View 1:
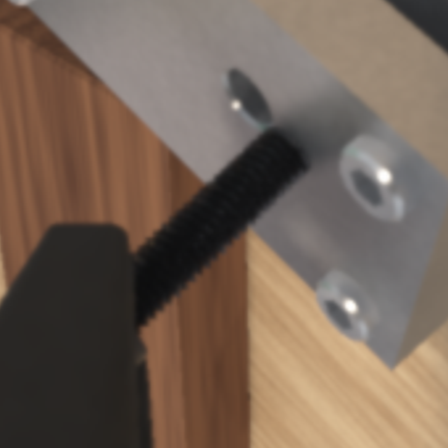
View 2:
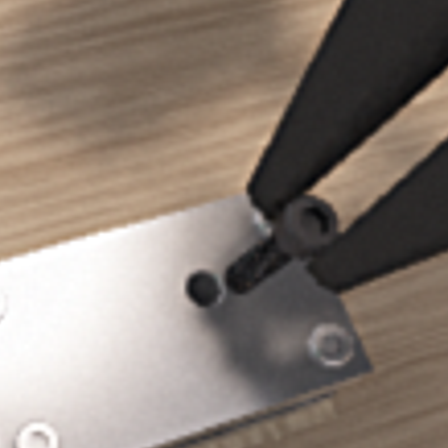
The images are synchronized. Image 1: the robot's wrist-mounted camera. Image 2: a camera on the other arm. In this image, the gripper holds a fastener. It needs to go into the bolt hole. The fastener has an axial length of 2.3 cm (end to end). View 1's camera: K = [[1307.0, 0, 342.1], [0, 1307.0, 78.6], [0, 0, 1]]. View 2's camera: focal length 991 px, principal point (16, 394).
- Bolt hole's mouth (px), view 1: (247, 99)
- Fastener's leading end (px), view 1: (289, 148)
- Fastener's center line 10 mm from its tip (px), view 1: (198, 233)
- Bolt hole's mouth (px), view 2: (204, 288)
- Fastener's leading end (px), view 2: (238, 279)
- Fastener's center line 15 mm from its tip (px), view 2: (285, 243)
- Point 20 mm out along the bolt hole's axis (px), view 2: (250, 231)
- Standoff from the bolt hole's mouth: 0 mm
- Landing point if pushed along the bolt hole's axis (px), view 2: (237, 280)
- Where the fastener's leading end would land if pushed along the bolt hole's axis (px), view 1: (292, 145)

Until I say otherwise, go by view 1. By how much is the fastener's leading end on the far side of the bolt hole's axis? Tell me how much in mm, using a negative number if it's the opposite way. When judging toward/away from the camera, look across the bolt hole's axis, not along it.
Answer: -2

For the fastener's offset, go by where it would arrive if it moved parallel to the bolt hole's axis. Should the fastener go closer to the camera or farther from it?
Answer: Farther

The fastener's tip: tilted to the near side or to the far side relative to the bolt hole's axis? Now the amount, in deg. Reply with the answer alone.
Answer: 3 degrees to the near side

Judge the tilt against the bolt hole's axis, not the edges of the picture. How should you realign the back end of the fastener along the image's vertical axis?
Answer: Tilt it up

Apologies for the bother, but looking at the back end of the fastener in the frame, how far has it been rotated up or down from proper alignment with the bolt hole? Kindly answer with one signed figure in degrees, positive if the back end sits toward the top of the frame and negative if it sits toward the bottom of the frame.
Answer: -6°

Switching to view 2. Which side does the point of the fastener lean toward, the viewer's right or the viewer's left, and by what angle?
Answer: The viewer's left, 6°

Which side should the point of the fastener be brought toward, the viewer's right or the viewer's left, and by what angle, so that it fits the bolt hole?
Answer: The viewer's right, 6°
